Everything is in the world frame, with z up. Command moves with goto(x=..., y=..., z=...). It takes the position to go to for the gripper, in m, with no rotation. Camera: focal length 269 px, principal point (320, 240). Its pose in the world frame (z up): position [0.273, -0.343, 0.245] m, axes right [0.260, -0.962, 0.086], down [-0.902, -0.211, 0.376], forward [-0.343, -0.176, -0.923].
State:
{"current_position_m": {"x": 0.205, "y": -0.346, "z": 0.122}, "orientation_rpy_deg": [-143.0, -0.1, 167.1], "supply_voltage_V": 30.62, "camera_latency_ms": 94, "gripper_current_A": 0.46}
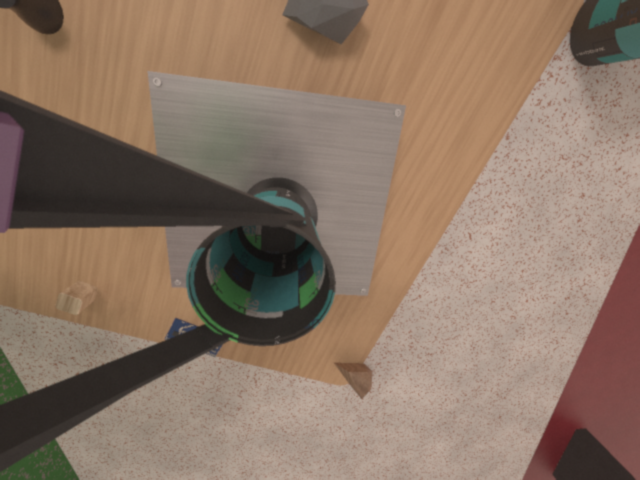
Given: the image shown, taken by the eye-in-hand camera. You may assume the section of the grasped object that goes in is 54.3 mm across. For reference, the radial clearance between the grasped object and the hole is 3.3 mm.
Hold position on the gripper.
goto(x=0.205, y=-0.346, z=0.122)

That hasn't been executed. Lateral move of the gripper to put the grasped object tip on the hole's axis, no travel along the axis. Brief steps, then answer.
Now at {"x": 0.205, "y": -0.346, "z": 0.122}
Move by {"x": 0.004, "y": -0.001, "z": 0.000}
x: 0.205 + 0.004 = 0.209
y: -0.346 - 0.001 = -0.347
z: 0.122 + 0.000 = 0.122
=> goto(x=0.209, y=-0.347, z=0.122)
